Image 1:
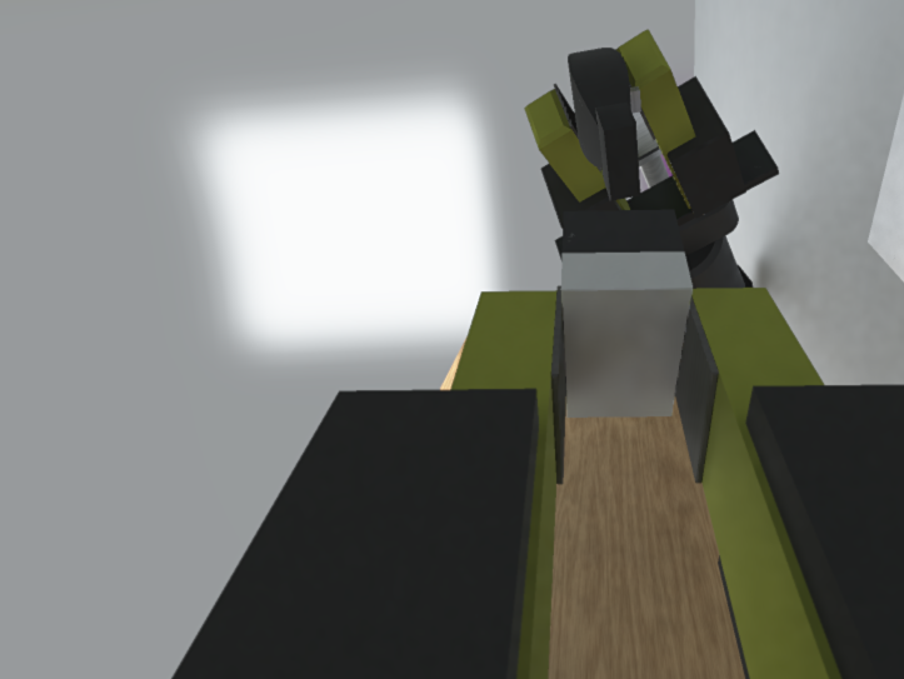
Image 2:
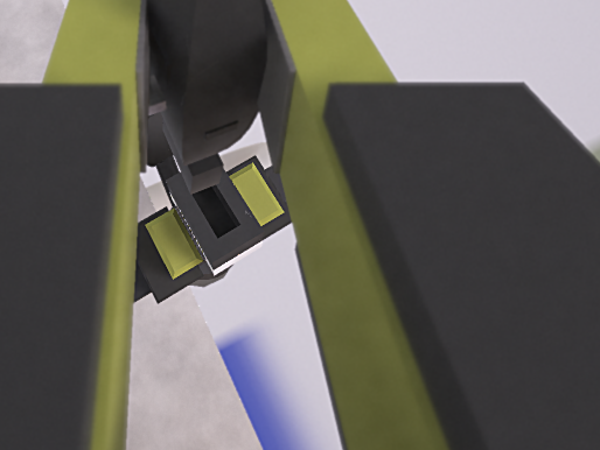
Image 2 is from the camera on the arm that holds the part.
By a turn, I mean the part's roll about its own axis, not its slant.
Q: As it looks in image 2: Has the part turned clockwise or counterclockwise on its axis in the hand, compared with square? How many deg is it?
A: counterclockwise, 22°
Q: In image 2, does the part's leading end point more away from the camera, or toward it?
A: away
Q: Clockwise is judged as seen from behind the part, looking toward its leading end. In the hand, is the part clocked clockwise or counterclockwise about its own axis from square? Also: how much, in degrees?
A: counterclockwise, 22°
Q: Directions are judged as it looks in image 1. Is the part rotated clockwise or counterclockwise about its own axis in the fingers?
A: clockwise
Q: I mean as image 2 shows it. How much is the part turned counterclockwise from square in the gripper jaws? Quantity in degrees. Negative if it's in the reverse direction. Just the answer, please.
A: 22
